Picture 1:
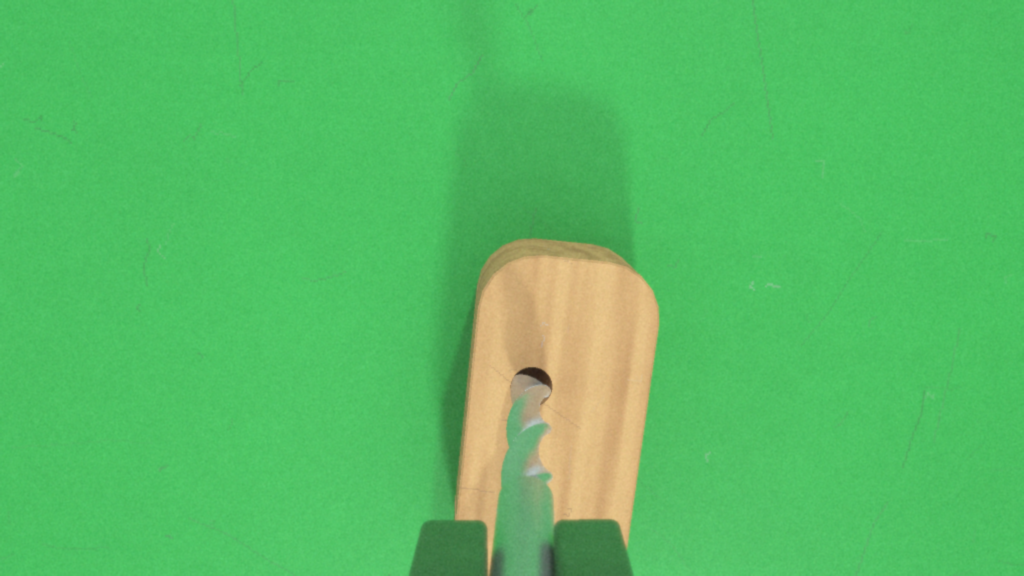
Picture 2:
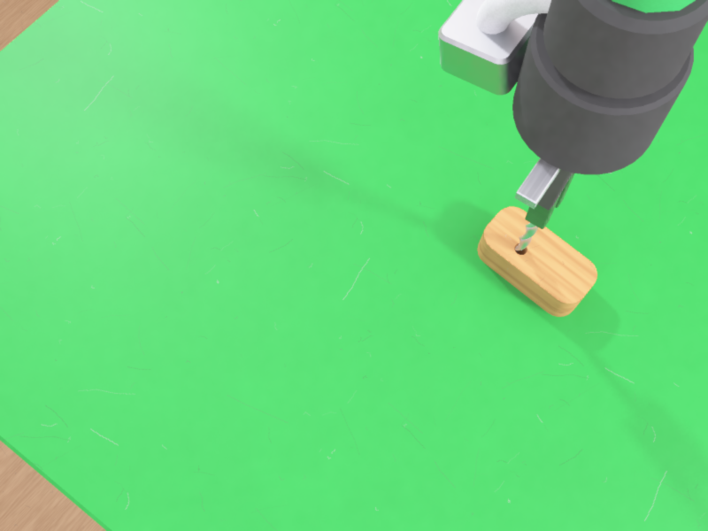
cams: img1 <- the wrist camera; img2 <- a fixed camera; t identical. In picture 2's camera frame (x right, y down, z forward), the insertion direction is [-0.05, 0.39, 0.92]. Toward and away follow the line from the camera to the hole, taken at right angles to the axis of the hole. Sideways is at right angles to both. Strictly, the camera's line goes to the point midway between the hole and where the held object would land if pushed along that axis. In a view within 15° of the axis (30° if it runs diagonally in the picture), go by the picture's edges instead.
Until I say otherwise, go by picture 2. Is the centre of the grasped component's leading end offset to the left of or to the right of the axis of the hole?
left
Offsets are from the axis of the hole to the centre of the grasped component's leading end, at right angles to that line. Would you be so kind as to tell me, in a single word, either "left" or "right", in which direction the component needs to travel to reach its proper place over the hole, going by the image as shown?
right
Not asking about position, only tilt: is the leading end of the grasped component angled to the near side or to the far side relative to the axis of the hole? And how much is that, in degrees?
4.6° to the far side
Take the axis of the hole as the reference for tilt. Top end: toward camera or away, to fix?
away
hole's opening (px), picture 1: (531, 387)
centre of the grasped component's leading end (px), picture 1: (530, 386)
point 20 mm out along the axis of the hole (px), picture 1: (539, 424)
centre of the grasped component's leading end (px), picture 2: (520, 247)
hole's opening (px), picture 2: (520, 249)
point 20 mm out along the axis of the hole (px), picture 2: (528, 234)
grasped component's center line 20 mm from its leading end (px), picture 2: (527, 235)
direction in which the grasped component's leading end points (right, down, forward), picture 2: [-0.02, 0.33, 0.95]
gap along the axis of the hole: 1.9 mm
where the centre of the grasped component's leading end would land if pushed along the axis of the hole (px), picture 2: (519, 248)
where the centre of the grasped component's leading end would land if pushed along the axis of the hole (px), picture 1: (530, 383)
